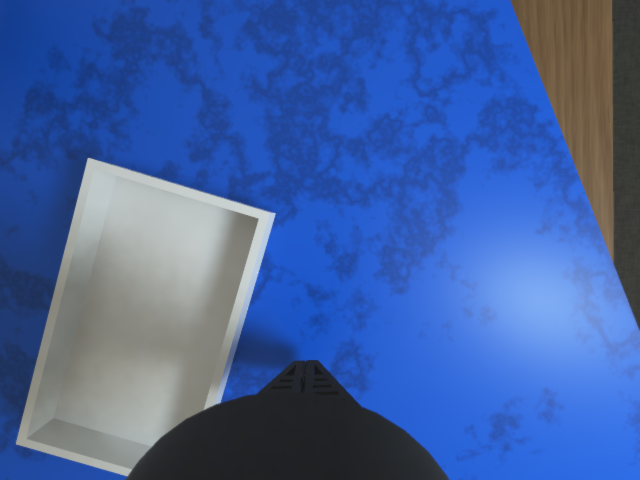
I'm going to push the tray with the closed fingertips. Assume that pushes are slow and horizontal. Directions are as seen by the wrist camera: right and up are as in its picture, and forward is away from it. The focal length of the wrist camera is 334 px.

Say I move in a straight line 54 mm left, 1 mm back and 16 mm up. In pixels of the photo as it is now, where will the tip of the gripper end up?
[195, 340]

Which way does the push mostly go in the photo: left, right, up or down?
left

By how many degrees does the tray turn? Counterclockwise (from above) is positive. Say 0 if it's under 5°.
0
